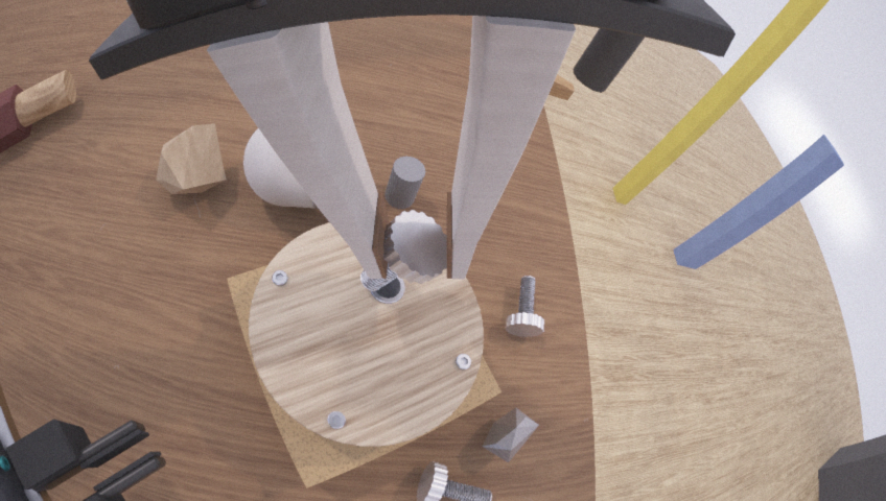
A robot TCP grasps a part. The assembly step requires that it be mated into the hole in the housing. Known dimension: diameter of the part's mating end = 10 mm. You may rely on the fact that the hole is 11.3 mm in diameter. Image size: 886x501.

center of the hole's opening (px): [387, 285]
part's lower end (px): [370, 279]
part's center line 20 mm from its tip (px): [396, 261]
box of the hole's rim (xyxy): [374, 273, 400, 298]
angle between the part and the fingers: 38 degrees
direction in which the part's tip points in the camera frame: [-0.61, 0.39, 0.69]
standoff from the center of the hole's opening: 3.9 mm
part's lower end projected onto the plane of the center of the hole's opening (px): [369, 283]
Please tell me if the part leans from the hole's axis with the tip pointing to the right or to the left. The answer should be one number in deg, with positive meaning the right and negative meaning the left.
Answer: -19
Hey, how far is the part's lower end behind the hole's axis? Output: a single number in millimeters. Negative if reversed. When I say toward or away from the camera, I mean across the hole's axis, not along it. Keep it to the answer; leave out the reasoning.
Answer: -2.0
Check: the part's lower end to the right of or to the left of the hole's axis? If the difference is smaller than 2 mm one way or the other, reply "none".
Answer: left
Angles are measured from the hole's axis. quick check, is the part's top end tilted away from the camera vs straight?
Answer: yes
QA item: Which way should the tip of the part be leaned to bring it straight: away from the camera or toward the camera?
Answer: The tip should be leaned 6° away from the camera.
